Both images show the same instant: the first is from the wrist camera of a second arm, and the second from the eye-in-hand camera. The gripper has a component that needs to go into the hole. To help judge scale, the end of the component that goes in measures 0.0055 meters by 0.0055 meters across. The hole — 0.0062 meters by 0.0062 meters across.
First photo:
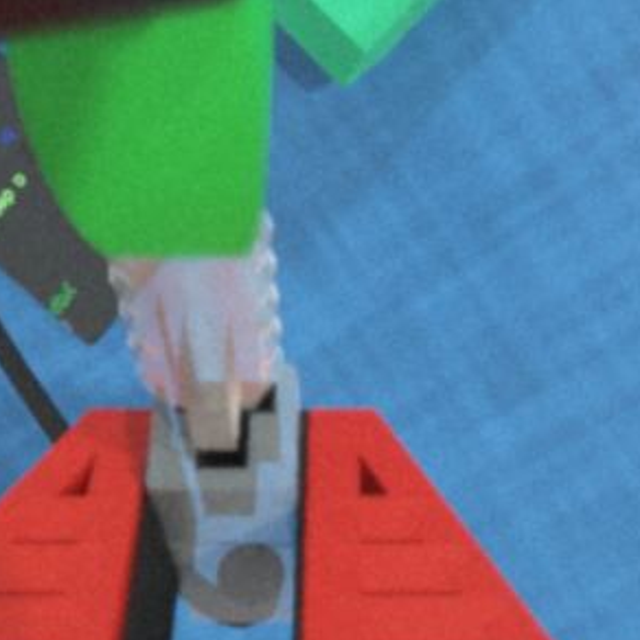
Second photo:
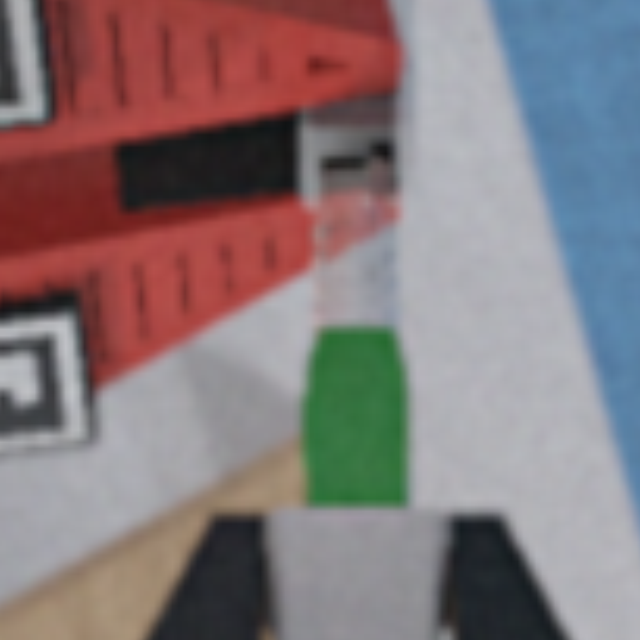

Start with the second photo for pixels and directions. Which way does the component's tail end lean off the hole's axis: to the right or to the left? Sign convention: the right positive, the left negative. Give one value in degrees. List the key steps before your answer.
Leading end at (355, 176)
30 mm back along its center line: (356, 479)
If it were straight, that would be at (354, 480)
The difference has a component of 1.8 px to the right
At about 14.85 px/mm, that's 1.8 / 14.85 = 0.1 mm
Its tail end leans asin(0.1 / 30) = 0° that way
=> 0

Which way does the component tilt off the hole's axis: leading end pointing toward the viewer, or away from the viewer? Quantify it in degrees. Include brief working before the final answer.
If it were straight, the component would be seen about 43° from end-on
It's seen about 43° from end-on
Its tail end leans 43 - 43 = 0°
=> 0°

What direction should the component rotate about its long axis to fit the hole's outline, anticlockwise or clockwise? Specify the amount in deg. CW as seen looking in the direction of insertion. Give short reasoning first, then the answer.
Across its leading end, its midline runs from (330, 176) to (380, 175)
Matched to the hole, that would run from (330, 176) to (380, 175)
So it's rolled about 0°
=> 0°
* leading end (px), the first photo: (221, 421)
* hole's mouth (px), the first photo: (224, 424)
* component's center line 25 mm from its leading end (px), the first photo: (164, 117)
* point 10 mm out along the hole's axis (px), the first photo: (207, 331)
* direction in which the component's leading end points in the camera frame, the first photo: [0.00, 0.56, 0.83]
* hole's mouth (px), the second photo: (358, 170)
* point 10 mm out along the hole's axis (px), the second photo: (358, 260)
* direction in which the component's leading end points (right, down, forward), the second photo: [0.00, -0.62, 0.79]
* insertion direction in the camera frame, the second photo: [0.00, -0.62, 0.78]
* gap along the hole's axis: 0.8 mm
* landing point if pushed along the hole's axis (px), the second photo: (355, 169)
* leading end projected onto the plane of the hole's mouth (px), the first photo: (222, 427)
